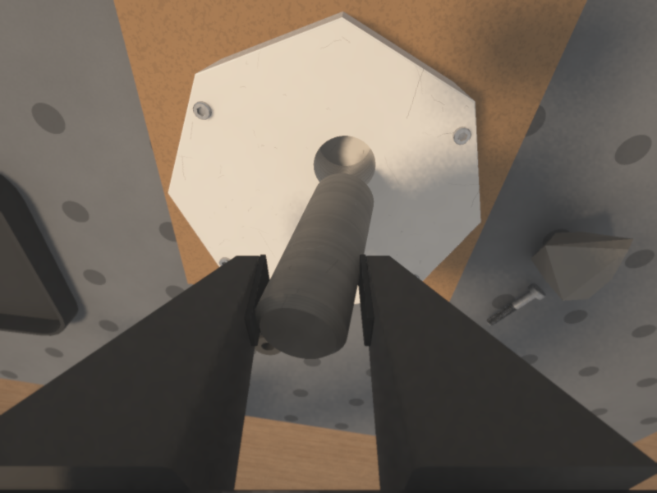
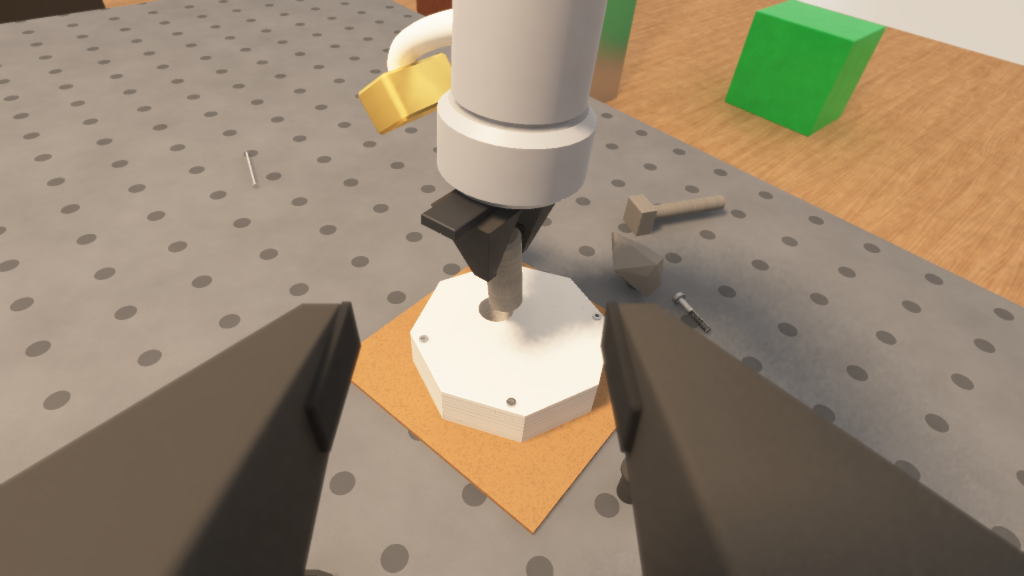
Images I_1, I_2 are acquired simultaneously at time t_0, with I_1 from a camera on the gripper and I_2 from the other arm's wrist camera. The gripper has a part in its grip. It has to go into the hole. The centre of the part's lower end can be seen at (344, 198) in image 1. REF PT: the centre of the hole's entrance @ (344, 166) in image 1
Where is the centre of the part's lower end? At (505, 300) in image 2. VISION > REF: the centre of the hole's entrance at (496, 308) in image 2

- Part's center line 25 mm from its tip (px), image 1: (329, 241)
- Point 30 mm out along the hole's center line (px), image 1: (343, 211)
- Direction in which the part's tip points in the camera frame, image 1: [0.21, -0.61, 0.77]
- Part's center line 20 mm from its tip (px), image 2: (504, 279)
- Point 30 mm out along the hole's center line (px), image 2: (498, 273)
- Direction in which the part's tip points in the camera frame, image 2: [0.04, 0.62, 0.78]
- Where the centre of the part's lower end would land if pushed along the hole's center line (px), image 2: (504, 313)
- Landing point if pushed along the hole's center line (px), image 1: (344, 183)
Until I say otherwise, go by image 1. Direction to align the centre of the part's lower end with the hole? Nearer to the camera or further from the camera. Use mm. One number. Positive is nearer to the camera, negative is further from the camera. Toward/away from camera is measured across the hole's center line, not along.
6.6
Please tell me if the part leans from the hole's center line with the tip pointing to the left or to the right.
Right
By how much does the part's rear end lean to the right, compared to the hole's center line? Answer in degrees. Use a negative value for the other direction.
-9.4
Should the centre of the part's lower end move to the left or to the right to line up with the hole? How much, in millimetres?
0.2 mm left
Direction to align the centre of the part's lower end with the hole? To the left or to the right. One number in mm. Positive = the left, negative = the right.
0.2
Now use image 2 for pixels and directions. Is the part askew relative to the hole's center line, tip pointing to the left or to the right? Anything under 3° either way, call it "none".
Right
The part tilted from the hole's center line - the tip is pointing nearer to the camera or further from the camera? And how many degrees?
8.0° further
